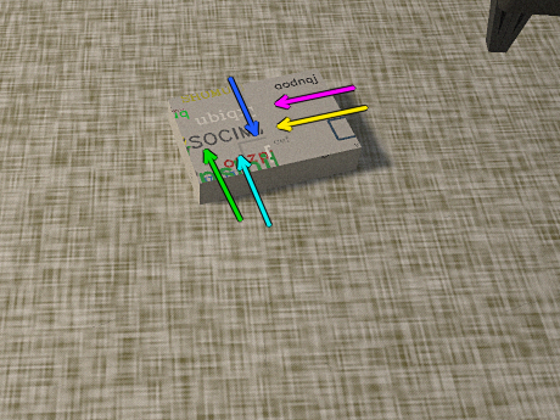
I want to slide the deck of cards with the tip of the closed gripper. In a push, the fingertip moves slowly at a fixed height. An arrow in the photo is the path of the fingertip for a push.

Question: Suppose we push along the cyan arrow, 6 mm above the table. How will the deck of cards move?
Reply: It slides, and turns clockwise by about 20° (seen from above).
